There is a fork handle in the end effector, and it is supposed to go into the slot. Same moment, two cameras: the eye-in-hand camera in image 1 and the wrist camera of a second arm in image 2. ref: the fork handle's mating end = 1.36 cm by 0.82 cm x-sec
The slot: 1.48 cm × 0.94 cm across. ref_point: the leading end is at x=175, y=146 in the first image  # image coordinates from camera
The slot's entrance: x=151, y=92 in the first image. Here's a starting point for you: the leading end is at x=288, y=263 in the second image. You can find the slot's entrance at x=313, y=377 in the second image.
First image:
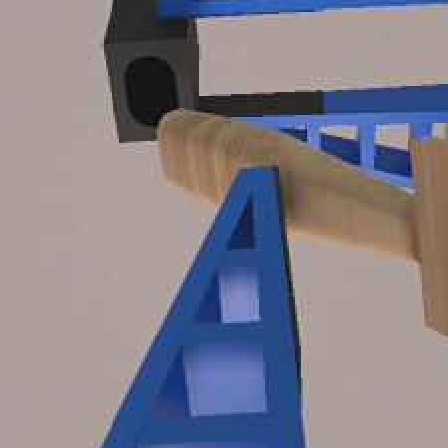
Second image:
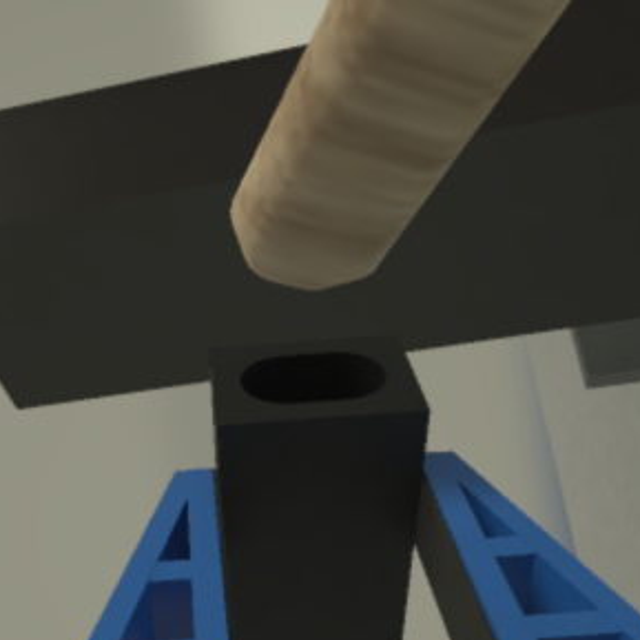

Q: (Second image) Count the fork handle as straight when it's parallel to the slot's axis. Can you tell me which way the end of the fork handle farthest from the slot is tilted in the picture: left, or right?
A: Right
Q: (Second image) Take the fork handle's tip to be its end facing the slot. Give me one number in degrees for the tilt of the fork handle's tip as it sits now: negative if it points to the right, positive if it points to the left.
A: +23°
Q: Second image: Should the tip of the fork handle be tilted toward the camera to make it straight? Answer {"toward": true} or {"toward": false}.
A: {"toward": true}
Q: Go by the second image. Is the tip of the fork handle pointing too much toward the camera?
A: No
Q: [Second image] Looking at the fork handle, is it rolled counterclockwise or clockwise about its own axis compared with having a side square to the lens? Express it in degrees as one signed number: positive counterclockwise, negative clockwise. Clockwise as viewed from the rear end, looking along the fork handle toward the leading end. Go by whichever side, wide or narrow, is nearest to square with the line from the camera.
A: 25
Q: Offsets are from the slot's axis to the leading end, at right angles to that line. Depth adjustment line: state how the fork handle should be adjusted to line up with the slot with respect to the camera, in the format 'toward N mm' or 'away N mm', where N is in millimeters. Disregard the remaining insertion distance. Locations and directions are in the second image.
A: away 4.8 mm
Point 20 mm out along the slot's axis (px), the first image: x=145, y=150
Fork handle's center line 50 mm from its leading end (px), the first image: x=319, y=196
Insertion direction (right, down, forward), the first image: [-0.01, -0.59, 0.81]
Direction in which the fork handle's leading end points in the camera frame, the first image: [-0.38, -0.20, 0.90]
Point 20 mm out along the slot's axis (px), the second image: x=317, y=178
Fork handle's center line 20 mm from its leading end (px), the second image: x=402, y=73
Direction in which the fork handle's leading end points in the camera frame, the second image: [-0.32, 0.41, 0.85]
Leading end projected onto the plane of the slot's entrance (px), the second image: x=287, y=402
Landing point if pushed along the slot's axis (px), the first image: x=177, y=106
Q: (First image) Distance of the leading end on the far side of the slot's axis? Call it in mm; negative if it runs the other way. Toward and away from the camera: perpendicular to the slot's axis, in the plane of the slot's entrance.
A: 2.2
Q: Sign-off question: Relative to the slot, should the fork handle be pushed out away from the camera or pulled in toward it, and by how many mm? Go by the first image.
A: In toward the camera, 2.2 mm
